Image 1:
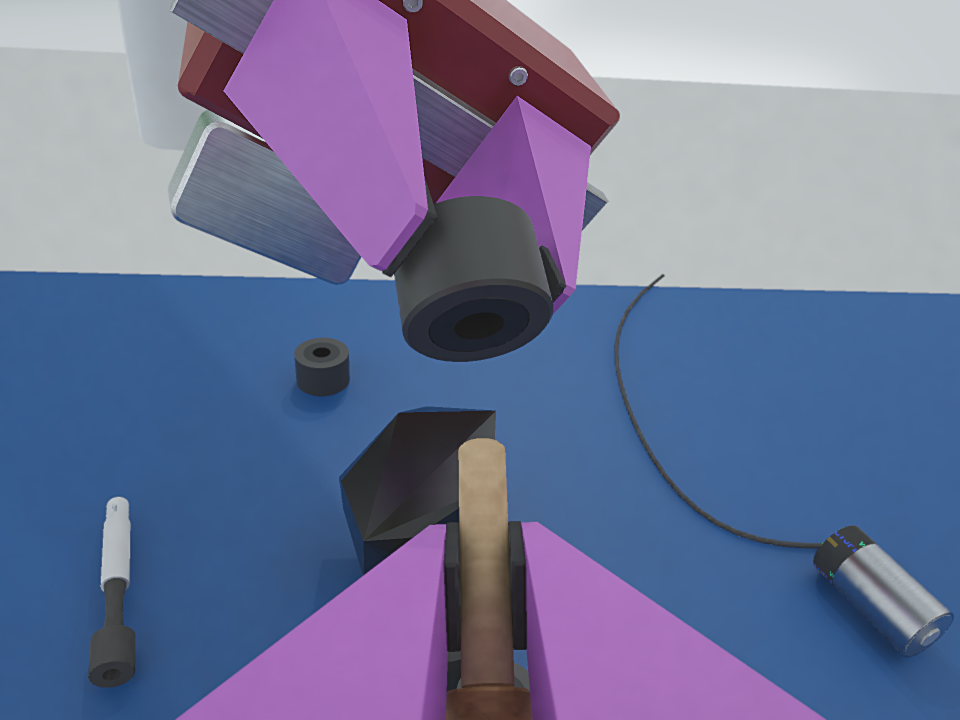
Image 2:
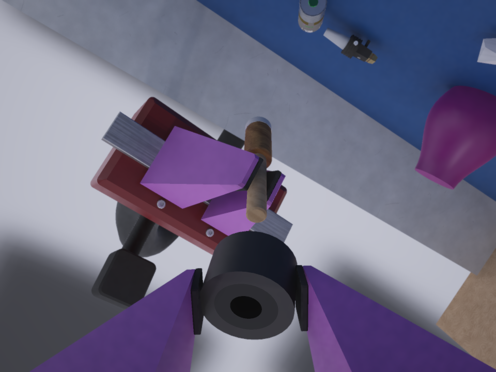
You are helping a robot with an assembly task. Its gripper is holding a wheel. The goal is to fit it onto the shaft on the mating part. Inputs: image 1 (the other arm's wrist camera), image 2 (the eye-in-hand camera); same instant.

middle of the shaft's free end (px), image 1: [481, 445]
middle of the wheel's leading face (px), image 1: [479, 326]
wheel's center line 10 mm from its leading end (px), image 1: [470, 283]
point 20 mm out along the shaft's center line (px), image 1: [479, 348]
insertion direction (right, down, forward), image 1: [0.02, 0.88, -0.48]
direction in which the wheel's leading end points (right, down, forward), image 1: [0.17, 0.87, -0.47]
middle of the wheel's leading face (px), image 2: [254, 263]
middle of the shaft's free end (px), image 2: [256, 216]
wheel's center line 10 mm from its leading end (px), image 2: [250, 284]
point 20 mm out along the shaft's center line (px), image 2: [255, 252]
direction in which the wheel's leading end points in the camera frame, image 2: [0.15, -0.52, 0.84]
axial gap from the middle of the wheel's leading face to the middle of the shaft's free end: 24.7 mm
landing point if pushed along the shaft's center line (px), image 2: [255, 216]
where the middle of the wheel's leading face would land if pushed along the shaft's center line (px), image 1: [482, 444]
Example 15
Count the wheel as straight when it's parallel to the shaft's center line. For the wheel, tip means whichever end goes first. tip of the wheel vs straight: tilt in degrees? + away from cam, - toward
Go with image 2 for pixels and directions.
+4.8°
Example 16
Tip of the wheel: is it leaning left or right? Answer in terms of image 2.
Right.
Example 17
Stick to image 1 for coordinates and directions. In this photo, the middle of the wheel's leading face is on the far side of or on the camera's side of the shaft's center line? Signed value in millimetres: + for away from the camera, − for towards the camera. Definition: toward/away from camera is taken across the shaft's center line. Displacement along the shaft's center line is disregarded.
-0.4
